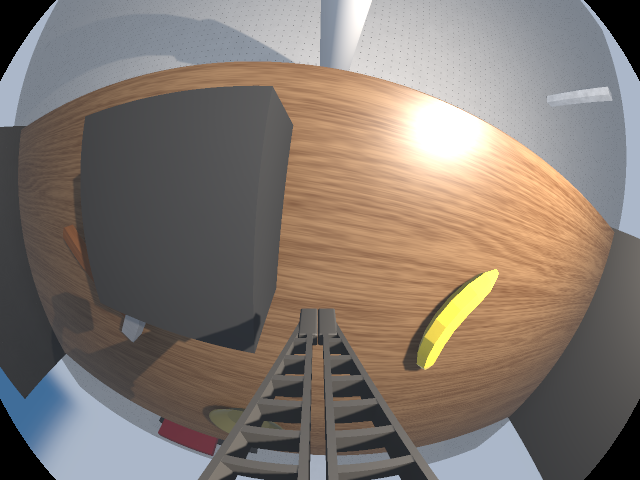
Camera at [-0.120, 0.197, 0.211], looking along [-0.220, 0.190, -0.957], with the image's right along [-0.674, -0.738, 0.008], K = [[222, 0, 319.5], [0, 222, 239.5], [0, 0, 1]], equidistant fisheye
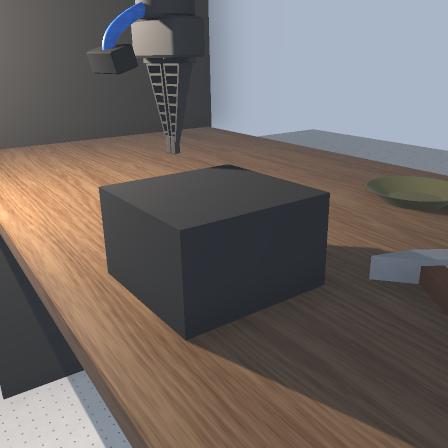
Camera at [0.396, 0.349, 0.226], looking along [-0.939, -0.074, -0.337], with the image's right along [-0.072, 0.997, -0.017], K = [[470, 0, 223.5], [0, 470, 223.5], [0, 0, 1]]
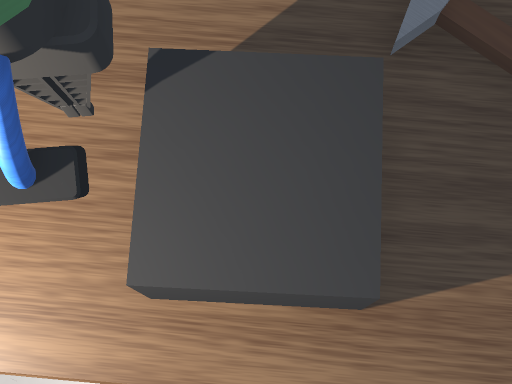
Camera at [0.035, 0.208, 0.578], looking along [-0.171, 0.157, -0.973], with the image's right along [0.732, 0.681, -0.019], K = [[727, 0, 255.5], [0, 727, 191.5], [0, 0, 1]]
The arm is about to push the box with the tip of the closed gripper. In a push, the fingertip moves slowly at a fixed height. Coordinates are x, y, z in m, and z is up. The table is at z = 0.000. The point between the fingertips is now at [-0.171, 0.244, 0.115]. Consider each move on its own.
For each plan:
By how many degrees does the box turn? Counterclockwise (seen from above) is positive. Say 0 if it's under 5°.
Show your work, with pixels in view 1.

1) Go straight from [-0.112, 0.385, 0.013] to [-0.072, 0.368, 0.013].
Center of mass: [179, 212]
Path: [193, 290] to [175, 257]
Looking along the push, its line passes 0.058 m left of the center of mass.
Pushing on the left turns it clockwise.
Answer: -8

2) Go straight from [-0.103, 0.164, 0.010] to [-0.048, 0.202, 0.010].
Center of mass: [179, 212]
Path: [332, 136] to [259, 123]
Looking along the push, its line passes 0.087 m right of the center of mass.
Pushing on the right turns it counterclockwise.
Answer: 21

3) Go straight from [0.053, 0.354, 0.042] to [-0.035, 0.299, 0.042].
Center of mass: [179, 212]
Path: [105, 176] to [168, 191]
Looking along the push, its line passes 0.013 m left of the center of mass.
Pushing on the left turns it clockwise.
Answer: -9
